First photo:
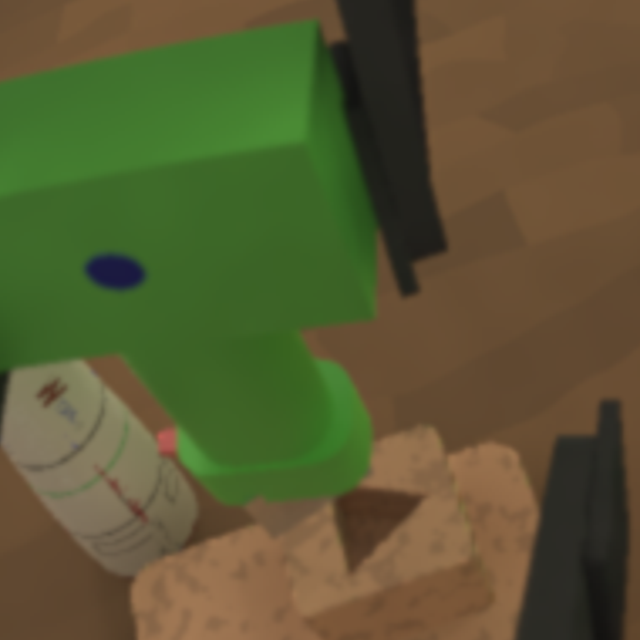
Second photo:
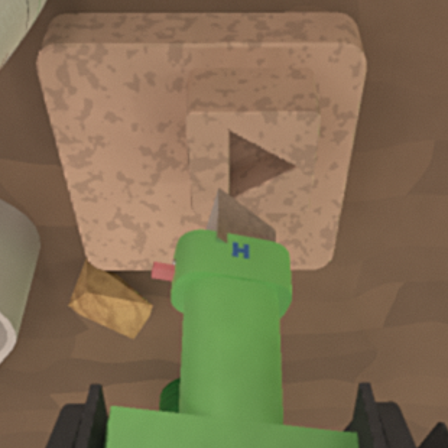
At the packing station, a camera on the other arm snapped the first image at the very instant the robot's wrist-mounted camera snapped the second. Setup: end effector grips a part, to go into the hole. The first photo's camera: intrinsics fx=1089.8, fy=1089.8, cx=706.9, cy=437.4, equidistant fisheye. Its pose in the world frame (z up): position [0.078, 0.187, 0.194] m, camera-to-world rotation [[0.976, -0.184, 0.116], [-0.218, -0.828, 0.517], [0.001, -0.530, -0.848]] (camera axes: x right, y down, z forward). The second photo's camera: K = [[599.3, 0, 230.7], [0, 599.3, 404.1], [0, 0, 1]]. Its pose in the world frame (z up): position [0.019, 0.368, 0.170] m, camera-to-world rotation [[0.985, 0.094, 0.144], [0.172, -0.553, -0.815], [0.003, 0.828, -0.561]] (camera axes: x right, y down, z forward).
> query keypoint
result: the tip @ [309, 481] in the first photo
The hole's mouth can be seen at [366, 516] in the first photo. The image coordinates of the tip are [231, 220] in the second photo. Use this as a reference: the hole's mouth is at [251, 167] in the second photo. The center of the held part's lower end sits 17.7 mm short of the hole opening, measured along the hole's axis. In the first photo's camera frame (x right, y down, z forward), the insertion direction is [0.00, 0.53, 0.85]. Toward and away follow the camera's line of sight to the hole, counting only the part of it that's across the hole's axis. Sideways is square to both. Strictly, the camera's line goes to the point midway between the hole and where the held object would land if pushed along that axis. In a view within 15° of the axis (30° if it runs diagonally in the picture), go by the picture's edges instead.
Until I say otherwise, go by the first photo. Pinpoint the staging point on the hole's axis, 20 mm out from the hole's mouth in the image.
[332, 454]

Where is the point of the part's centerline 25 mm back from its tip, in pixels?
[257, 409]

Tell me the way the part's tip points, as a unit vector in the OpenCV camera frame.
[-0.05, 0.42, 0.91]

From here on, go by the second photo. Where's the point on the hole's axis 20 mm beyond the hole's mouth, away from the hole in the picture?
[253, 220]

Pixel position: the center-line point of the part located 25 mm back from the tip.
[231, 307]

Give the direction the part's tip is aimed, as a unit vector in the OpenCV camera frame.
[0.00, -0.89, 0.45]

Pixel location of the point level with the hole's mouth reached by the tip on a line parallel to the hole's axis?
[231, 173]

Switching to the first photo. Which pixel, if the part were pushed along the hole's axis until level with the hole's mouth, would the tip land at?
[341, 534]

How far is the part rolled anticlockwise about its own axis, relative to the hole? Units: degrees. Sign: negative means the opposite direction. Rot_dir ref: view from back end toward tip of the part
-15

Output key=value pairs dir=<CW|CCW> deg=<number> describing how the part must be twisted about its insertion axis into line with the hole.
dir=CCW deg=15

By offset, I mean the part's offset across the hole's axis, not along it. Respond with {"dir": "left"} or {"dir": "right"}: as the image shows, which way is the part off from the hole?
{"dir": "left"}

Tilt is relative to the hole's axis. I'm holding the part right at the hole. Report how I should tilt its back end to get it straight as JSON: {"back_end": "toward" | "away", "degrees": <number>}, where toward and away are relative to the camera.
{"back_end": "away", "degrees": 7}

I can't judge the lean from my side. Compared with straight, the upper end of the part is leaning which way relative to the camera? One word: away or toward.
toward

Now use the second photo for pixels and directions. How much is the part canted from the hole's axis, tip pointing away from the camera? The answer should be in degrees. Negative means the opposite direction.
-8

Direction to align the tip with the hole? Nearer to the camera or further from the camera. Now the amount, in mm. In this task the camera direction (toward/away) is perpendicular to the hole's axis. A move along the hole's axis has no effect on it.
1.6 mm nearer
